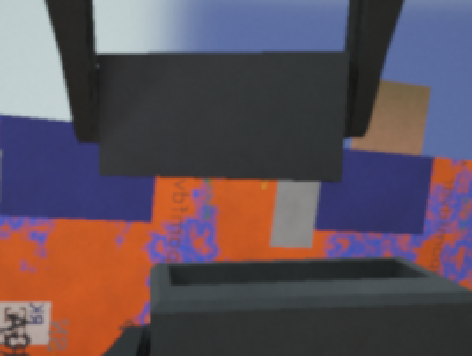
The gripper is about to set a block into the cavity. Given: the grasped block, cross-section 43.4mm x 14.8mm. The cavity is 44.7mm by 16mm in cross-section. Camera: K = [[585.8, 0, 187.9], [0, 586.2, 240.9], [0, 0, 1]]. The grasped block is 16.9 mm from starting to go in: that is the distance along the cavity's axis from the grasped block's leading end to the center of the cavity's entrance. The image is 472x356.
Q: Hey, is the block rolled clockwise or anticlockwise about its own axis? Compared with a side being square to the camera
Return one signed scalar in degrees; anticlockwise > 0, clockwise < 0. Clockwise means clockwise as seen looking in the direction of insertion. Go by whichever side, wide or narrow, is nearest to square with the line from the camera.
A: -6

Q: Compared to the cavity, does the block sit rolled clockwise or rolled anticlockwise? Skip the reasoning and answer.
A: clockwise

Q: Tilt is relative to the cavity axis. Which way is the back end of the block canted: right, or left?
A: It's canted right.

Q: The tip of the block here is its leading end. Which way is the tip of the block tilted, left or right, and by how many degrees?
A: Left, 2 degrees

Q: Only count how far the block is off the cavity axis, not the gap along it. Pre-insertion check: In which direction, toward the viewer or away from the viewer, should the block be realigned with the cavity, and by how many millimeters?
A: Toward the viewer, 6.3 mm

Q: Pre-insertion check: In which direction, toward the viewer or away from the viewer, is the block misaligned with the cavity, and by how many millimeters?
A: Away from the viewer, 6.3 mm

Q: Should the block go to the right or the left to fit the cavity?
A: It should go to the right.

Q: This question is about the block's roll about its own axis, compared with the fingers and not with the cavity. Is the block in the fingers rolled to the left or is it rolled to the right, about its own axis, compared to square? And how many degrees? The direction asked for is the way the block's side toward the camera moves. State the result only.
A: 13 deg left
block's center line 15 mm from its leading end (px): [222, 95]
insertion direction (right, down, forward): [0.02, 0.98, 0.17]
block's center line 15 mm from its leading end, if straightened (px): [220, 95]
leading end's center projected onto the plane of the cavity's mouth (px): [221, 263]
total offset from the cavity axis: 14.6 mm
